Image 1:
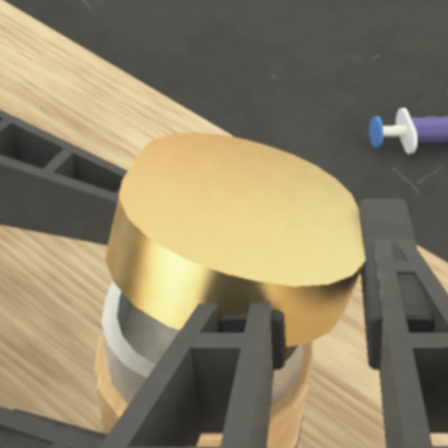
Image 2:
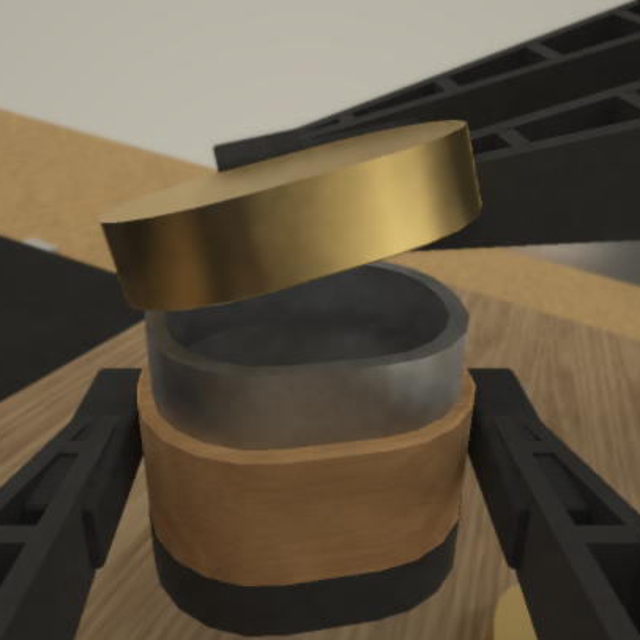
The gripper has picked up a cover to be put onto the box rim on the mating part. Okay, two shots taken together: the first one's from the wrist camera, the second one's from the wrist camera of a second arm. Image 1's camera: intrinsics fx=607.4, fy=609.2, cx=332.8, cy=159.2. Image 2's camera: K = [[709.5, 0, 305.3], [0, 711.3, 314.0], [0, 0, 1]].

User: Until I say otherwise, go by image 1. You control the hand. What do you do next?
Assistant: Tilt the cover's rear end 12° left and 12° toward the camera, pivoting on its leading end. Move the cover 4 mm left. Then push it straight on.

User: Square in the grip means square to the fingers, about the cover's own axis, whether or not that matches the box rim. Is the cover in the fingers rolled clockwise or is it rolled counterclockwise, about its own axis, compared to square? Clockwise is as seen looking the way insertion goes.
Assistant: counterclockwise

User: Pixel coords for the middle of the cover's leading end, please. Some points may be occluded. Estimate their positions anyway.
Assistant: (234, 250)

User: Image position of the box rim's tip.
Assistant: (214, 280)

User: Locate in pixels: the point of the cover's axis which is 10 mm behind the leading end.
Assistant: (247, 208)

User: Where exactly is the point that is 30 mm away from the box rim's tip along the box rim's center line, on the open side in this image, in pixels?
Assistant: (217, 165)

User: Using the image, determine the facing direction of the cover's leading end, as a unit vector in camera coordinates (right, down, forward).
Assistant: [-0.32, 0.88, 0.34]

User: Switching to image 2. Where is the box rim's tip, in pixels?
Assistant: (306, 307)

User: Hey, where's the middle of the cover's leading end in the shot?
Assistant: (301, 246)

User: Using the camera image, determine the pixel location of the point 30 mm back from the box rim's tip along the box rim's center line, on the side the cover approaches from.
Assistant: (308, 117)

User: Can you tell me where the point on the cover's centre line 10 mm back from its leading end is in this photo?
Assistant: (285, 185)

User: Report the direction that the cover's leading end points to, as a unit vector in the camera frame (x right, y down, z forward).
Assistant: [0.24, 0.93, 0.29]

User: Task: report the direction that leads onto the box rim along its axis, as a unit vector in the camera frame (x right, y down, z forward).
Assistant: [-0.01, 0.90, 0.44]

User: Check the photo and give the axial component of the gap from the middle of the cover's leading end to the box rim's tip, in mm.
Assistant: 9 mm

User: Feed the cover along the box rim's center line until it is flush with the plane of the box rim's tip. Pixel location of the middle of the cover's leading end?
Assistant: (300, 297)

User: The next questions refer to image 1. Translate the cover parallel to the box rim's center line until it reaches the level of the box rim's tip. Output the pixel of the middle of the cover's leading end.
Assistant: (232, 281)
